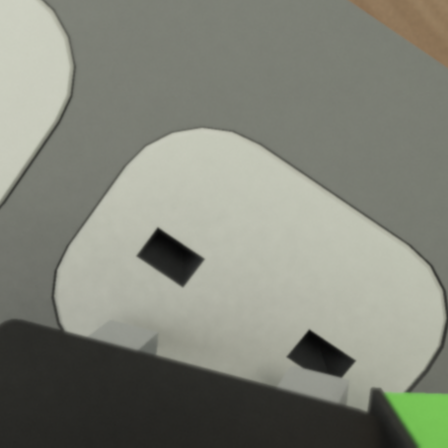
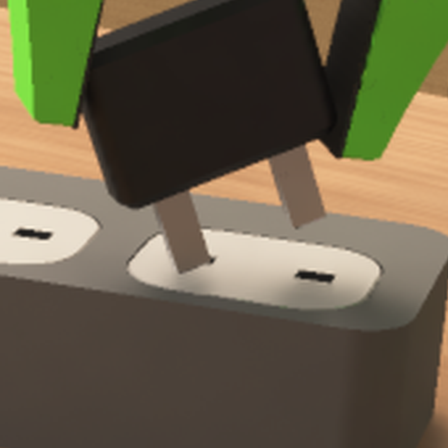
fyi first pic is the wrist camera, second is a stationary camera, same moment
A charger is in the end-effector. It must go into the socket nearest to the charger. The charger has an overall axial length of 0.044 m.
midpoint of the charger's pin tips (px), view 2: [250, 244]
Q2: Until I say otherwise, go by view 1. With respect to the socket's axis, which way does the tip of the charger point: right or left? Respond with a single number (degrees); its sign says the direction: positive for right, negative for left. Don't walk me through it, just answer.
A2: 19
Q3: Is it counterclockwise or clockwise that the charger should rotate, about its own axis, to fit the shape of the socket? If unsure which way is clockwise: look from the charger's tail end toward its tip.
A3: clockwise
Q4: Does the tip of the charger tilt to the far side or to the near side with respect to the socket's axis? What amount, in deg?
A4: 9° to the far side
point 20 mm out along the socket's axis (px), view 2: [264, 160]
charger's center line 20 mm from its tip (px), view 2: [218, 140]
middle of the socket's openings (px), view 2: [255, 267]
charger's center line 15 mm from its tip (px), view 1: [177, 415]
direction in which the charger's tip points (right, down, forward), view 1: [0.44, -0.08, 0.89]
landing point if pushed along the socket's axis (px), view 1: [219, 339]
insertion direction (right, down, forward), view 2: [-0.04, 0.91, 0.42]
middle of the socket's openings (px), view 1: [245, 308]
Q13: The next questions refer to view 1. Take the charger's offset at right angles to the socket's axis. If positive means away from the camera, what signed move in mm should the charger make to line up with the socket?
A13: -3.7 mm
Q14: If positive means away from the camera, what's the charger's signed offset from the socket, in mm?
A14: +3.7 mm
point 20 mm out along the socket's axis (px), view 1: [260, 395]
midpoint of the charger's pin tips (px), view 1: [222, 363]
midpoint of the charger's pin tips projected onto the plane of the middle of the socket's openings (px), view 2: [247, 276]
